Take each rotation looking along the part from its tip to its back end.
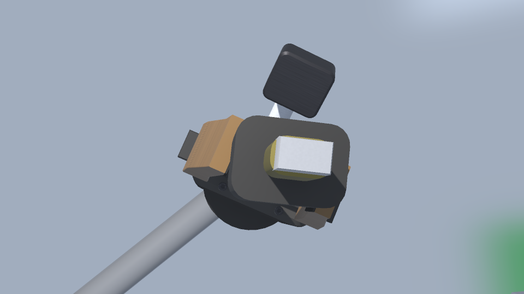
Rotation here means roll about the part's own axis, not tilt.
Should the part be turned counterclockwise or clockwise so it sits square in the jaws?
Clockwise

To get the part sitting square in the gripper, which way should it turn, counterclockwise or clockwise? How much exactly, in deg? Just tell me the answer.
Clockwise, 17°
